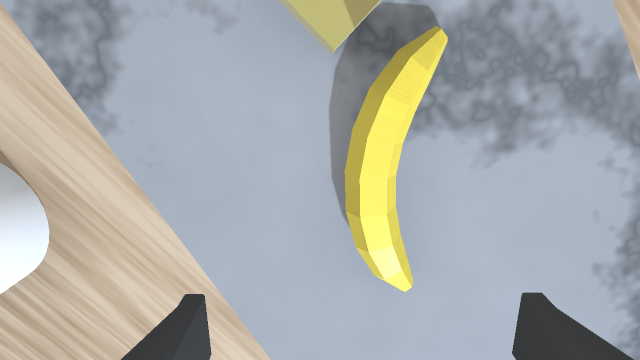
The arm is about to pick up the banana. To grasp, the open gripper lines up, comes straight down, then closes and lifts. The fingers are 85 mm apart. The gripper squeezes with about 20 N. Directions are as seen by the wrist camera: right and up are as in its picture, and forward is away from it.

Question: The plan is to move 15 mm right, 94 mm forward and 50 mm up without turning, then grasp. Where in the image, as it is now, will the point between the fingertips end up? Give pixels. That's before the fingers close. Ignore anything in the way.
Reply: (369, 161)

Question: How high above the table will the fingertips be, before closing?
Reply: 13 mm

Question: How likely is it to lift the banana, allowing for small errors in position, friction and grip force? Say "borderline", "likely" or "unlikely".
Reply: borderline
